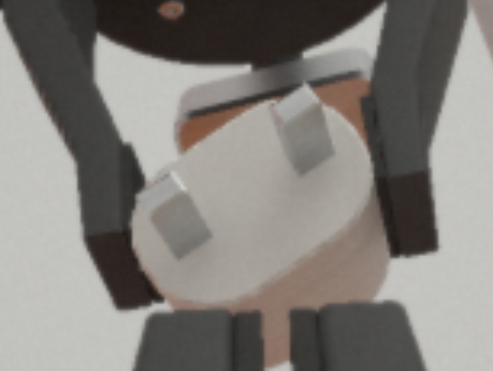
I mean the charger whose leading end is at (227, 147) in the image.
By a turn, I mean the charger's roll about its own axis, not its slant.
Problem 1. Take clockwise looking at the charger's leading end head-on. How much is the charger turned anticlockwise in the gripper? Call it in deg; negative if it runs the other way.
+25

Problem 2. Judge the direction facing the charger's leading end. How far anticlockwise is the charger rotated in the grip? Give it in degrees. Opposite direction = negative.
+25

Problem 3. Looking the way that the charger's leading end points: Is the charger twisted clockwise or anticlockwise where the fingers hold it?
clockwise
